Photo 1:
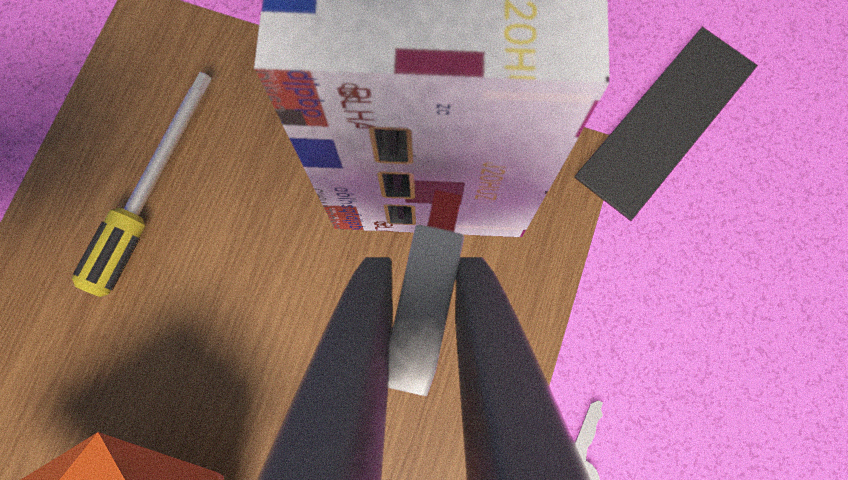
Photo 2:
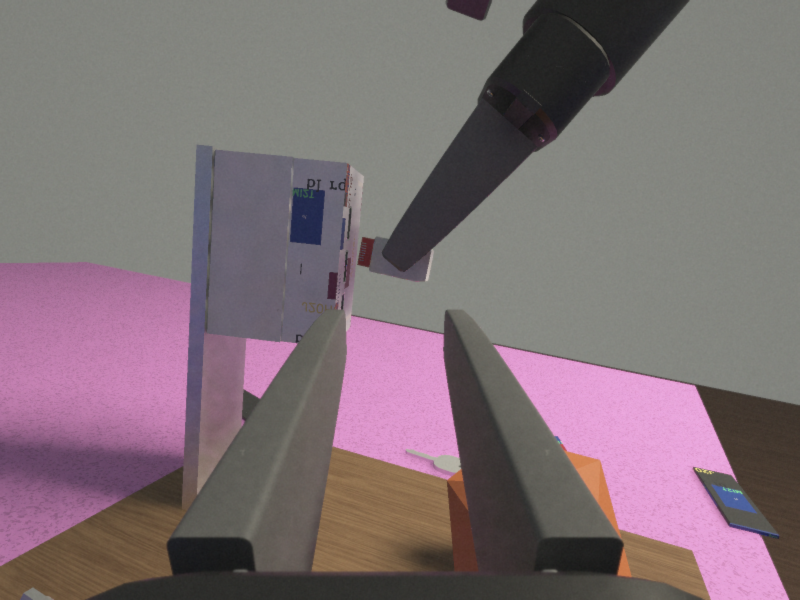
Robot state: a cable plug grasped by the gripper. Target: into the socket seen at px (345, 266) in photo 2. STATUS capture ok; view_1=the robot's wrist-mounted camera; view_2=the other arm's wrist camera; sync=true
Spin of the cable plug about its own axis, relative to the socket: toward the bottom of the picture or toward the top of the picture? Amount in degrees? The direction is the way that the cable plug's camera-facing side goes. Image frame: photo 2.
0°

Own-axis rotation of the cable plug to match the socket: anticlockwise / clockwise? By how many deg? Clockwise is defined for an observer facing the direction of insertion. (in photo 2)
0°

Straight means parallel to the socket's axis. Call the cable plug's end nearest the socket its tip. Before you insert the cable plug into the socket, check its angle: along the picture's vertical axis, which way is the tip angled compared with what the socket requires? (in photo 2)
Up

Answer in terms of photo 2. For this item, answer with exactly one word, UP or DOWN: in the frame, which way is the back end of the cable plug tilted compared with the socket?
DOWN

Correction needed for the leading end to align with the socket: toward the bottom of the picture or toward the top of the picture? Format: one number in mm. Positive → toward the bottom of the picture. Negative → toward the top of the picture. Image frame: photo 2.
11

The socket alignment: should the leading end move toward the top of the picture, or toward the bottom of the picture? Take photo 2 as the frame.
down

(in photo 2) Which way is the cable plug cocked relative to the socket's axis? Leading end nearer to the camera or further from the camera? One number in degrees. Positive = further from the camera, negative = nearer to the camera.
9

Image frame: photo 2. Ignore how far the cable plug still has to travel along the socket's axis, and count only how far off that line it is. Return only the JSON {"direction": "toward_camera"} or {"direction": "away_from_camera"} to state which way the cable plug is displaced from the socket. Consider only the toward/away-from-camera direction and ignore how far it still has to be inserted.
{"direction": "away_from_camera"}
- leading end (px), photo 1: [447, 200]
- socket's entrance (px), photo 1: [396, 185]
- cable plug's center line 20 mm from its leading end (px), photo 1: [430, 278]
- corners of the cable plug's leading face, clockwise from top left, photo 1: [435, 189], [462, 195], [458, 210], [434, 205]
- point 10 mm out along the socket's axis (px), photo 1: [394, 221]
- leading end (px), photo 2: [361, 251]
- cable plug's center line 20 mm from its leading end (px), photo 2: [389, 257]
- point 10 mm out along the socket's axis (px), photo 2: [361, 268]
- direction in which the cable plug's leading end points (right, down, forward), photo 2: [-0.95, -0.22, 0.22]
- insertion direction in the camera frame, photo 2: [-0.99, -0.11, 0.07]
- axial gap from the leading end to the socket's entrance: 7 mm
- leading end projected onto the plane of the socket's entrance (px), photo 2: [350, 249]
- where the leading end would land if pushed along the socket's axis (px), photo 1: [448, 174]

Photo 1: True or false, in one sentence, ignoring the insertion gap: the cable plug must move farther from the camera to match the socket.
True, it must move farther from the camera.
